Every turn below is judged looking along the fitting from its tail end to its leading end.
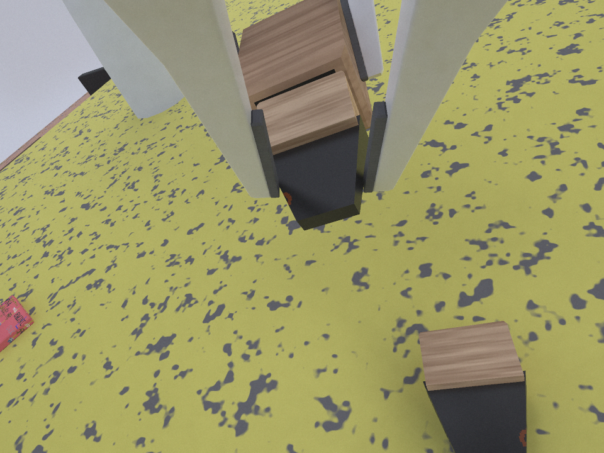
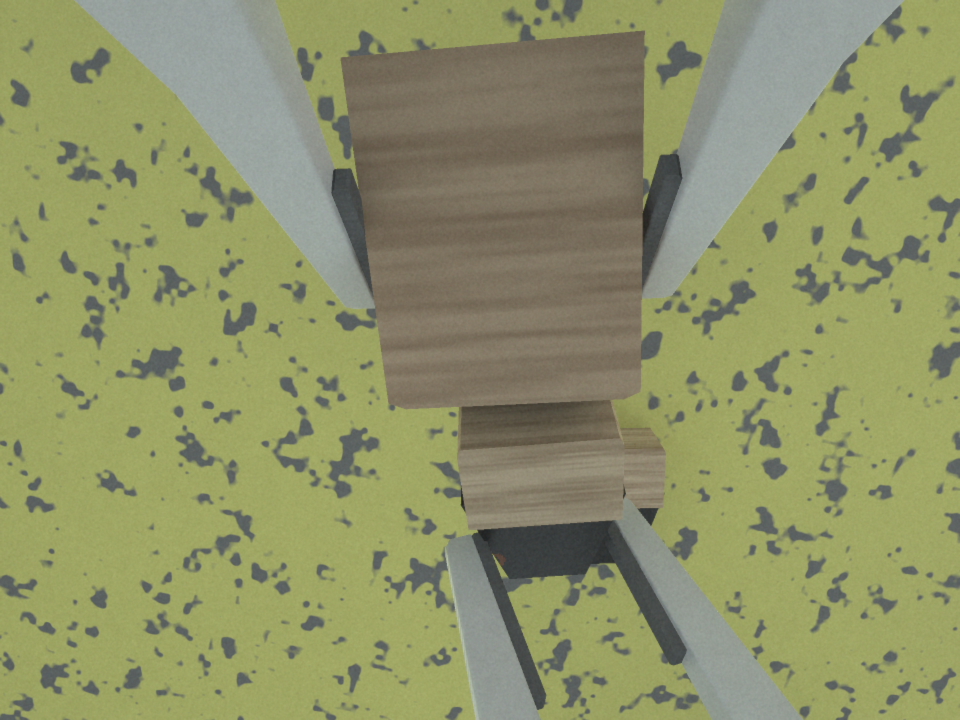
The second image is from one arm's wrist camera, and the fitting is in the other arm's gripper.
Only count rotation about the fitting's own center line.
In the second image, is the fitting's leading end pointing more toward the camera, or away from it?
toward
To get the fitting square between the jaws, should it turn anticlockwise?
no
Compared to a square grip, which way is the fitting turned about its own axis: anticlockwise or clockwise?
anticlockwise
